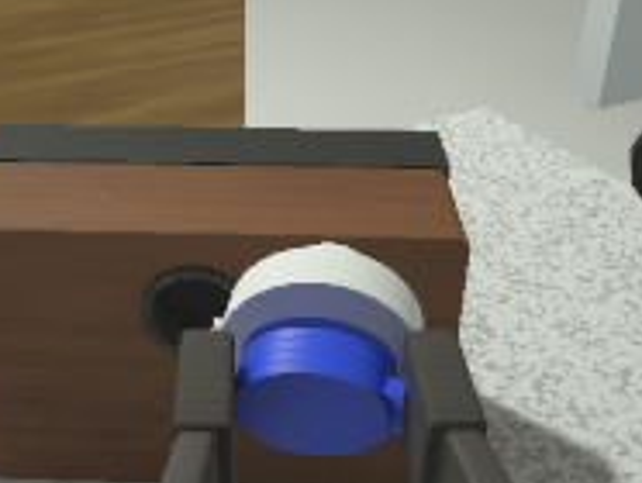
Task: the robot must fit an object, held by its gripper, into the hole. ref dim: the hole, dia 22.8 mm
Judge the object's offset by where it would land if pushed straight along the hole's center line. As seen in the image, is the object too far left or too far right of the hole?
Too far right

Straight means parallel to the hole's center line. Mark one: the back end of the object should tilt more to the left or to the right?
right

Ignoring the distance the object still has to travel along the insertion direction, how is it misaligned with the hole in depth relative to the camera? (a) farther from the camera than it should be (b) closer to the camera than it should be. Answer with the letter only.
b

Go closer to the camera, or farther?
Farther.

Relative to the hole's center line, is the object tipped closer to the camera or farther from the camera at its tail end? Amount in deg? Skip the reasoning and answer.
3 deg closer

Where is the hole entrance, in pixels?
[193, 316]

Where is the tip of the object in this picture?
[329, 282]

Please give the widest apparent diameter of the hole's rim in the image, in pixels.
90

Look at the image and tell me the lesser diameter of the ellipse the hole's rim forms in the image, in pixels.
72

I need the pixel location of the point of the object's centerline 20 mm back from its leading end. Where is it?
[322, 332]

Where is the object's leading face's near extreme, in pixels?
[333, 243]

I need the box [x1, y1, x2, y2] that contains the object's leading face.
[286, 243, 374, 320]

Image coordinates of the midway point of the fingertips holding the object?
[316, 375]

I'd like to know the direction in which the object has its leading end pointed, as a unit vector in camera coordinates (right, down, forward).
[0.17, -0.41, 0.90]

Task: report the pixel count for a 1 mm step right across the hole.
3.9

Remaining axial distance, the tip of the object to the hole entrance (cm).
1.16 cm

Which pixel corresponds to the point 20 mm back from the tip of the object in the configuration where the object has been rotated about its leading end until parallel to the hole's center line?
[334, 338]

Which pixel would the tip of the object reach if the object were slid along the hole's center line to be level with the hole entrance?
[327, 254]

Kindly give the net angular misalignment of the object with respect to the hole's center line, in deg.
8
